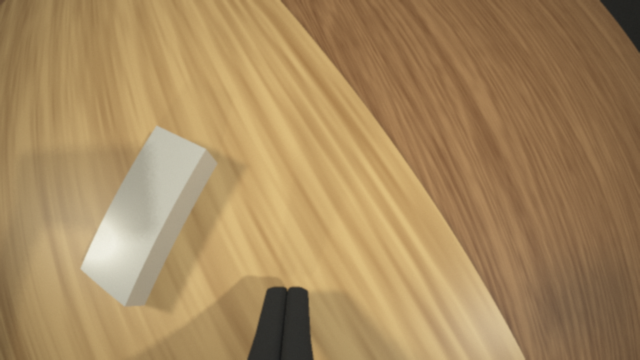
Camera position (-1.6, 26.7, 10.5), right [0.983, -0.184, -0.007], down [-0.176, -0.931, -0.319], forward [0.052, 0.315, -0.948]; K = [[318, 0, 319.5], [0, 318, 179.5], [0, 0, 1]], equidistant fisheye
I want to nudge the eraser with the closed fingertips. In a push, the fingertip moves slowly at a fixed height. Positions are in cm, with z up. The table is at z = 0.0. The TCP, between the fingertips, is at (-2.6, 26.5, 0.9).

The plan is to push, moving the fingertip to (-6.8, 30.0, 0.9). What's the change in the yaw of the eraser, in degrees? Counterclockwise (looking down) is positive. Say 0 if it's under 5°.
20
